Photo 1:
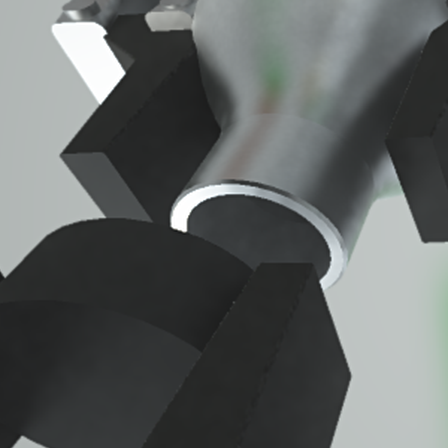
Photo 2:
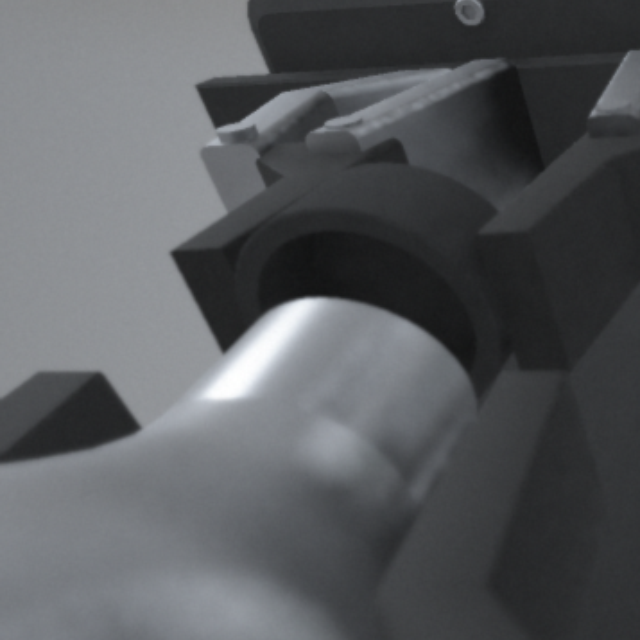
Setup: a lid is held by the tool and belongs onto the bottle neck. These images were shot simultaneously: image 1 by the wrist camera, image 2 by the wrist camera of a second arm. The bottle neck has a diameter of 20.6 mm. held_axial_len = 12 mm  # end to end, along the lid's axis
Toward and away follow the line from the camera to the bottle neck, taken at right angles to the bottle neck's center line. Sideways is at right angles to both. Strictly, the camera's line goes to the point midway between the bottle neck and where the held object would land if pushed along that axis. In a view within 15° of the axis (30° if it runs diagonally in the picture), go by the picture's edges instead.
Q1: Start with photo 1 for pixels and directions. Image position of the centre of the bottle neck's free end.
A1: (259, 245)
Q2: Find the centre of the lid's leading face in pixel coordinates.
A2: (167, 310)
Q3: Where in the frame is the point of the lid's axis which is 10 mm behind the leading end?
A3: (117, 382)
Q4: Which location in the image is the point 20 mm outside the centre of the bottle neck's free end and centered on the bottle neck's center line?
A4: (186, 382)
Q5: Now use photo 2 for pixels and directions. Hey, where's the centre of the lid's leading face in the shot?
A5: (369, 324)
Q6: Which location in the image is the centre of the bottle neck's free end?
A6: (366, 384)
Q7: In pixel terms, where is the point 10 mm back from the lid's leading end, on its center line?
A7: (414, 277)
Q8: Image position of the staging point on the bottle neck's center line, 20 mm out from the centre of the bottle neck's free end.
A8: (454, 268)
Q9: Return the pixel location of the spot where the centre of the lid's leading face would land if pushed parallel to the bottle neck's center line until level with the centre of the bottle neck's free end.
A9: (311, 393)
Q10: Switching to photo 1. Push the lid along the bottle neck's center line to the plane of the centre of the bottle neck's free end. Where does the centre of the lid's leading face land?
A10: (209, 240)
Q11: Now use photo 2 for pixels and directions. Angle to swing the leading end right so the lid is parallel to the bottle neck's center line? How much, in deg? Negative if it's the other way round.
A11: 3.3
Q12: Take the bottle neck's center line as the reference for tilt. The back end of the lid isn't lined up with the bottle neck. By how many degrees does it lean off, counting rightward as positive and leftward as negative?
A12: +3.3°
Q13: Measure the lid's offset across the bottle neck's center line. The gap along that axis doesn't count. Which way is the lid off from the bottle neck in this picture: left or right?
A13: left
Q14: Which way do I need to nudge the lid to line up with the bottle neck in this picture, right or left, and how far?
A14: Right, 3 mm
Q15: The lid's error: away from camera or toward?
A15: Away from the camera.
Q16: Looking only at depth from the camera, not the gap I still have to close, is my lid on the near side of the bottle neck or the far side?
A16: It's on the far side.
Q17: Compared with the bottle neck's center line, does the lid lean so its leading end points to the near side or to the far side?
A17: Near side
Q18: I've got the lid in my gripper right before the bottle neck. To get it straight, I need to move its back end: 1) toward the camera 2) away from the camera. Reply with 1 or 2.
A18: 1
